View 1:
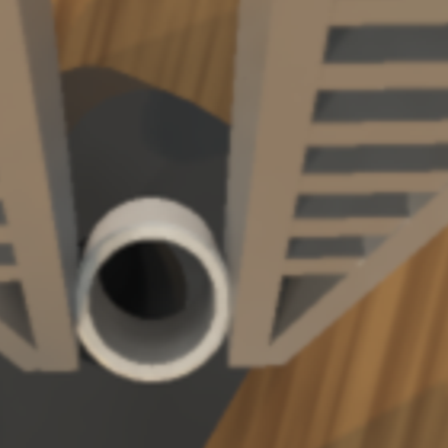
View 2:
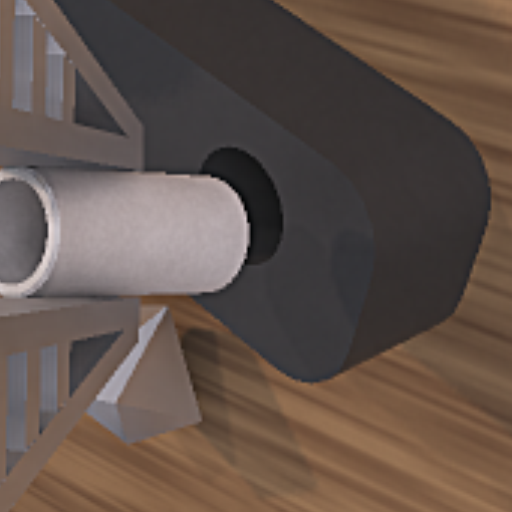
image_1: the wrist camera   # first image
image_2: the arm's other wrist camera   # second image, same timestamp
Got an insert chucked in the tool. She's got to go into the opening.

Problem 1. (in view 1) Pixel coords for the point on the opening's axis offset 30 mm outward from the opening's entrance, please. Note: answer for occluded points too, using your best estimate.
(206, 371)

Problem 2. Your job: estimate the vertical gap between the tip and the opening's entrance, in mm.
12 mm

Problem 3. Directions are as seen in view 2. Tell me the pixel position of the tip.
(204, 234)

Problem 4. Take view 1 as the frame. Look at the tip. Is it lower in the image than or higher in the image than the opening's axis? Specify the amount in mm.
higher, 6 mm

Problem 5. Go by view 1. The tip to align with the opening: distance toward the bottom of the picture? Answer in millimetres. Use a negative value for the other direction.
6

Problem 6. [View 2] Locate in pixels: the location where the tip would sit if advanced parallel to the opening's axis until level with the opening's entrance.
(272, 209)

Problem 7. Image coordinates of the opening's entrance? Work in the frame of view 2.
(239, 206)

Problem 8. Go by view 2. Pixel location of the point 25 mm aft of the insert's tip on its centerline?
(46, 232)

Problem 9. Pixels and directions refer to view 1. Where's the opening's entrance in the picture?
(118, 298)

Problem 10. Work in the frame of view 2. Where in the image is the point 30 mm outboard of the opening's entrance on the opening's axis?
(49, 275)

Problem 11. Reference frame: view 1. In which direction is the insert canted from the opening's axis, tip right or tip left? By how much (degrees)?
right, 17 degrees

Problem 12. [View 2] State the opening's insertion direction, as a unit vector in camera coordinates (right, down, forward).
[0.66, -0.27, 0.70]

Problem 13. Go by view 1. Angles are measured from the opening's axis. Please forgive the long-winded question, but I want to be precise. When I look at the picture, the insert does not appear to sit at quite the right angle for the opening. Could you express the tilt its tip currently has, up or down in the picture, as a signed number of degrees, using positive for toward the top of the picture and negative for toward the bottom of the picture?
-7°

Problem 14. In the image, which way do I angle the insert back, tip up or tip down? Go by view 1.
Tip up

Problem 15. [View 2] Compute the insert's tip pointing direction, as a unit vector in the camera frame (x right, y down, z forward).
[0.59, 0.02, 0.81]

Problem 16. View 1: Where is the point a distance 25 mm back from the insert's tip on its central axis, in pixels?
(152, 295)

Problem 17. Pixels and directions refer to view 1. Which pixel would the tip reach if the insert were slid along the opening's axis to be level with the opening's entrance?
(120, 243)

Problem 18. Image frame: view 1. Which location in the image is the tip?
(151, 266)

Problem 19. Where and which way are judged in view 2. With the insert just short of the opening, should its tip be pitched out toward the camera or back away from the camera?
Out toward the camera

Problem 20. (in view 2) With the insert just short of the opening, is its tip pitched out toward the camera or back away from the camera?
Back away from the camera
